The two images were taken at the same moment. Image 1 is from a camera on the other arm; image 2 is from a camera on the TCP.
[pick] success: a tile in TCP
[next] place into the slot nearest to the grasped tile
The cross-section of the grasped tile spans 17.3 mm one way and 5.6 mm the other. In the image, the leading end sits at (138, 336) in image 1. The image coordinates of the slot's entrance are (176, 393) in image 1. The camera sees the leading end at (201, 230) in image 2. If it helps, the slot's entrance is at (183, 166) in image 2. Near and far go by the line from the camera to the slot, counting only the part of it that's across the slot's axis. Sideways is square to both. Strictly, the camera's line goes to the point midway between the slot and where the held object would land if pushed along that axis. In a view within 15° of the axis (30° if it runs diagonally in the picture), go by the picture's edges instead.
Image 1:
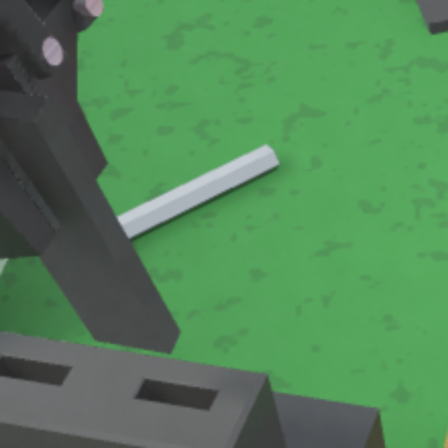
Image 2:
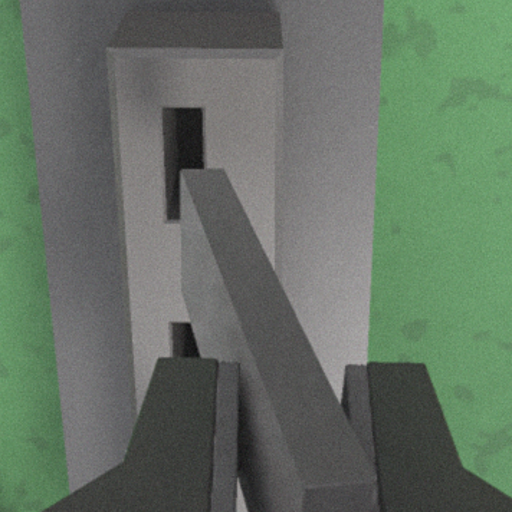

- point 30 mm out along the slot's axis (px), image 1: (142, 295)
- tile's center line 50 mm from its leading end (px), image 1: (41, 179)
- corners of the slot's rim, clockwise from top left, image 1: (144, 377), (218, 389), (208, 409), (133, 397)
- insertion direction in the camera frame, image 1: [0.05, 0.66, 0.75]
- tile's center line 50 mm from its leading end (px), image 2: (281, 438)
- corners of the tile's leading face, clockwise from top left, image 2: (180, 169), (223, 167), (221, 287), (180, 289)
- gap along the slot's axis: 21.1 mm
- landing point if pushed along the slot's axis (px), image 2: (208, 177)
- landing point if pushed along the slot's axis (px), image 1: (162, 403)

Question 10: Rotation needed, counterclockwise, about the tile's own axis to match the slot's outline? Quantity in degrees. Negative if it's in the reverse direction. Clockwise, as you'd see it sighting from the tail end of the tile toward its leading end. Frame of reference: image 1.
2

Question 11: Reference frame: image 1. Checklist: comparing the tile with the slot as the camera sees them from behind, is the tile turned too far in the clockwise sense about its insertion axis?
Yes

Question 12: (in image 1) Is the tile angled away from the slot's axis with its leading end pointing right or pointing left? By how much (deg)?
right, 7°

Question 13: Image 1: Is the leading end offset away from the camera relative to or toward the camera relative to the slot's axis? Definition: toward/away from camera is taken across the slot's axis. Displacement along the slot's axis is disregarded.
toward

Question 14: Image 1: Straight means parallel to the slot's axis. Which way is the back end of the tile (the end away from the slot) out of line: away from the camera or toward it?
Toward it

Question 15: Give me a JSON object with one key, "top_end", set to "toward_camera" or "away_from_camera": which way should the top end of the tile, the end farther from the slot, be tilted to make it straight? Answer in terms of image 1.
{"top_end": "away_from_camera"}
